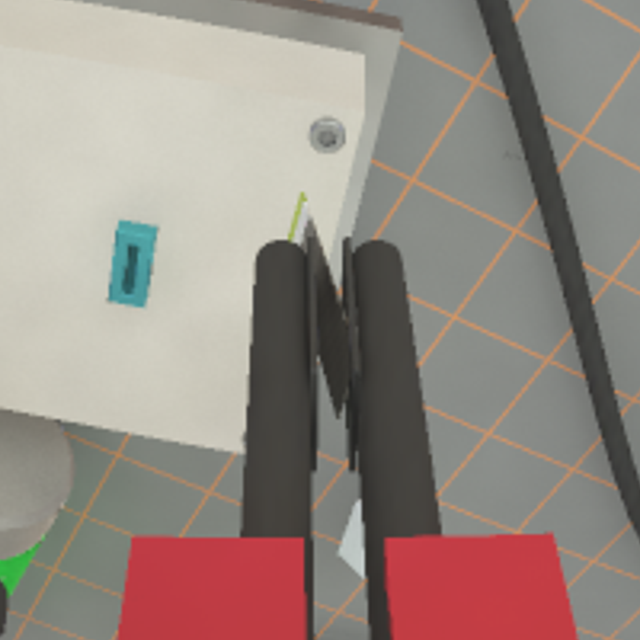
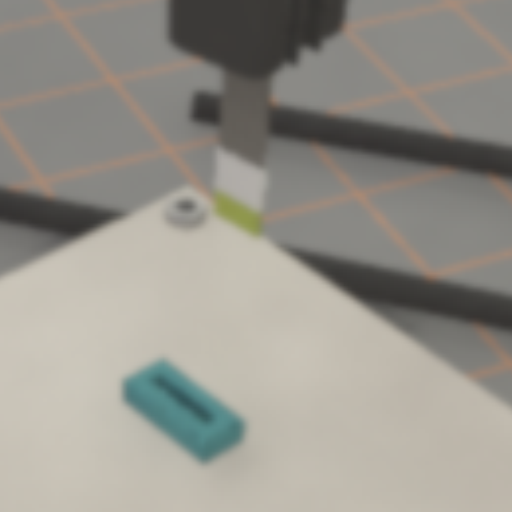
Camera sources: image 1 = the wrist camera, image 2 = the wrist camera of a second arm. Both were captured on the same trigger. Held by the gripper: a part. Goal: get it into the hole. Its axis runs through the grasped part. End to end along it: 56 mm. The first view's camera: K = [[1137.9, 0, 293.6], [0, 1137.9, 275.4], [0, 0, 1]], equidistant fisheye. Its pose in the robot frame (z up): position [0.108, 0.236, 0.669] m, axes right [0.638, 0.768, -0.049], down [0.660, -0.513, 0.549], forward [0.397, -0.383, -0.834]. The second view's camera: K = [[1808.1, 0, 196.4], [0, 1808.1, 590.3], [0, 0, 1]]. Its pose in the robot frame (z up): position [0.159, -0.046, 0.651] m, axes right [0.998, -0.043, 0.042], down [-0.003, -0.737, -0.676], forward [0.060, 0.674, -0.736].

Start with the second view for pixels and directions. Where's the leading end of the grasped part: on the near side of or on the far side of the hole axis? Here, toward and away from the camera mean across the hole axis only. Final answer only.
Far side
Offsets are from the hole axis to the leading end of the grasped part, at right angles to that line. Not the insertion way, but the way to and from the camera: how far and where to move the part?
33.6 mm closer to the camera
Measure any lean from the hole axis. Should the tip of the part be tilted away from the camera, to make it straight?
Yes
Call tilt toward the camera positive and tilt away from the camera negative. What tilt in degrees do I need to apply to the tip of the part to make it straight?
-11.9°
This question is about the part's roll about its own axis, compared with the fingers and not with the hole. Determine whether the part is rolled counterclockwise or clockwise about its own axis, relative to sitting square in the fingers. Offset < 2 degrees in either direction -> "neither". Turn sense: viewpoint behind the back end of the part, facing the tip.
Clockwise
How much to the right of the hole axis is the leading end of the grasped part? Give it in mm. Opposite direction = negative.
5.9
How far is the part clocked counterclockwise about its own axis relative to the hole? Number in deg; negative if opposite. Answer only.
-4.2
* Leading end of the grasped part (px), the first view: [295, 217]
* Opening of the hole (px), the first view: [130, 271]
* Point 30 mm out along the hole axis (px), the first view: [100, 370]
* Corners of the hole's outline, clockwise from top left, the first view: [128, 245], [138, 247], [132, 296], [122, 294]
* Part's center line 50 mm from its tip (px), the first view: [341, 365]
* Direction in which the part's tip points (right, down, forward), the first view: [-0.12, -0.45, 0.89]
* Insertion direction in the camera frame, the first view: [0.05, -0.55, 0.83]
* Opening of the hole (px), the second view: [183, 397]
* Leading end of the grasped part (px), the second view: [236, 225]
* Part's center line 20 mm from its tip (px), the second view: [246, 88]
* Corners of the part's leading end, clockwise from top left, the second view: [213, 213], [217, 212], [260, 237], [257, 238]
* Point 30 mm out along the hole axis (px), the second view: [192, 207]
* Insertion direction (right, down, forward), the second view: [-0.04, 0.68, 0.74]
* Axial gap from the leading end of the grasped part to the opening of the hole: 3.4 mm
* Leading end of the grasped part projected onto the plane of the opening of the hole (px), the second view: [235, 245]
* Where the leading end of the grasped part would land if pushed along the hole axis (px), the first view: [296, 207]
